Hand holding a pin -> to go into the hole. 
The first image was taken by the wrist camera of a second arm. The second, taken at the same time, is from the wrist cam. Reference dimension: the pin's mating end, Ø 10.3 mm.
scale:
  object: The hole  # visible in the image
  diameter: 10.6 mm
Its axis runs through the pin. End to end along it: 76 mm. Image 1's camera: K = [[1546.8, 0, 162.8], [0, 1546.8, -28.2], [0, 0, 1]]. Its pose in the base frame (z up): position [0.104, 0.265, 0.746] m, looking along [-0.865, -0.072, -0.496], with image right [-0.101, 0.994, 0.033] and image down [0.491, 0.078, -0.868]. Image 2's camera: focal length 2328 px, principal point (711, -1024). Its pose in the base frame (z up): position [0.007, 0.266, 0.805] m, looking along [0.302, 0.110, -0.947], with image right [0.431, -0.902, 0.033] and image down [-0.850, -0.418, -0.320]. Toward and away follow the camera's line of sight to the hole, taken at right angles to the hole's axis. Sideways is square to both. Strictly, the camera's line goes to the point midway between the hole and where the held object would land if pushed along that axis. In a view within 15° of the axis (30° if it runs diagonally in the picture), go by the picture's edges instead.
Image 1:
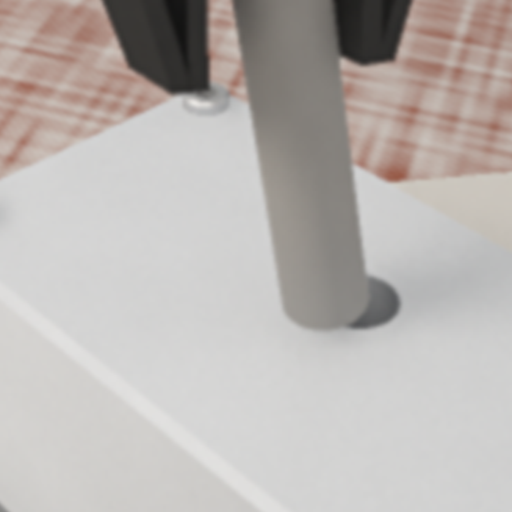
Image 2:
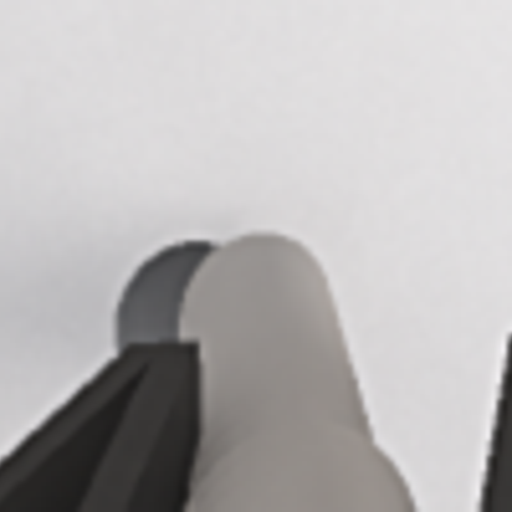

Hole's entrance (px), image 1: (356, 300)
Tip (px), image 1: (325, 298)
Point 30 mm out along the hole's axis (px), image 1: (367, 83)
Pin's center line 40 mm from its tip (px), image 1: (284, 17)
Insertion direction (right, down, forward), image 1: [0.01, 0.89, 0.45]
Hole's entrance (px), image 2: (191, 324)
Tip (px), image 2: (256, 315)
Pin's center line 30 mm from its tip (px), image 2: (278, 452)
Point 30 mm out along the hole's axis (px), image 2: (108, 485)
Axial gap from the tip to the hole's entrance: 2 mm
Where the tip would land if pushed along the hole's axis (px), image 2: (261, 305)
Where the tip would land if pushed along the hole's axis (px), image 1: (324, 315)
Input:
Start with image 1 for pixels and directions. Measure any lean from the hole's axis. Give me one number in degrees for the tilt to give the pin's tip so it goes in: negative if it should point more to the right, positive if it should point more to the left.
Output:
+7.7°
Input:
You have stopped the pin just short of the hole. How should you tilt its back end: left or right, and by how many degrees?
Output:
Right, 7.7°
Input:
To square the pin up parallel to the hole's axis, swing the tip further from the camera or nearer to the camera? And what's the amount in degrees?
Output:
Nearer, 6.1 degrees
